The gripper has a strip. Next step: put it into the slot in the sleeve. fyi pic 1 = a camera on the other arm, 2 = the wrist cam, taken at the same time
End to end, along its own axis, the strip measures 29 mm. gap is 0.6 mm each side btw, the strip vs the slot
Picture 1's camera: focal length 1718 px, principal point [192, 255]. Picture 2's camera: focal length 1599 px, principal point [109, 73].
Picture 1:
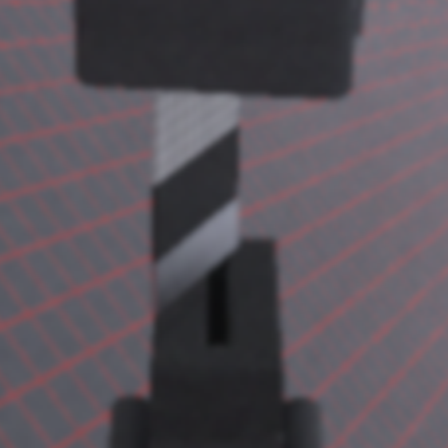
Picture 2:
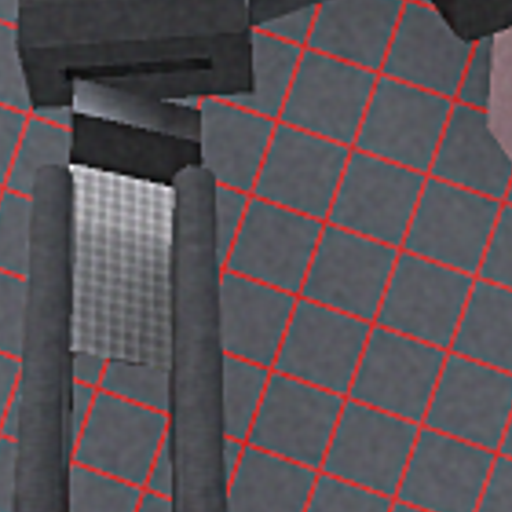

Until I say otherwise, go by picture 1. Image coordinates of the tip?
[196, 277]
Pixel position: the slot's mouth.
[217, 297]
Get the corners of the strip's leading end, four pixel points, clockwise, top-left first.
[152, 311], [232, 244], [237, 245], [158, 313]
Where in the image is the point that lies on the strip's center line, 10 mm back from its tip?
[196, 152]
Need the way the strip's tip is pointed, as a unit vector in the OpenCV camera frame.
[0.00, 0.89, 0.45]
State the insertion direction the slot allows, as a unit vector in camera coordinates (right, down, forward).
[0.00, 0.89, 0.45]
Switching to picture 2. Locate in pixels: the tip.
[137, 95]
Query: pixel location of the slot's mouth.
[136, 71]
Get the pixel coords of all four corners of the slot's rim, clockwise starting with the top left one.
[62, 70], [209, 59], [211, 71], [65, 82]
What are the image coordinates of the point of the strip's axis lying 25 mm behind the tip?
[136, 322]
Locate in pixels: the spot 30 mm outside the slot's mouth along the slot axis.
[135, 347]
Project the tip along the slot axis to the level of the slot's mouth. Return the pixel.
[137, 82]
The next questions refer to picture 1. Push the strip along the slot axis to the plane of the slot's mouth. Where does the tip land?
[196, 296]
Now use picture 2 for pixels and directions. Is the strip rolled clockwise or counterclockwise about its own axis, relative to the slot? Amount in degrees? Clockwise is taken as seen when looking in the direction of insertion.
Clockwise, 27°
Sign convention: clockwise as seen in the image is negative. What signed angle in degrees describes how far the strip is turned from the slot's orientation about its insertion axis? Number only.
-27
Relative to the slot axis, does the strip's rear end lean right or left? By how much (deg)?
0°
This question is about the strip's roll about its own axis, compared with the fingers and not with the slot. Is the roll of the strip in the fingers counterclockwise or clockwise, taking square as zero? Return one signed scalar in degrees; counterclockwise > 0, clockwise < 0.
-20
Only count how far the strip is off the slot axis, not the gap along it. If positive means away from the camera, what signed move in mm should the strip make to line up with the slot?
-1.6 mm
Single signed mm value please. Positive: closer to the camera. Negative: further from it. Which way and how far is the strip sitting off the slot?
-1.6
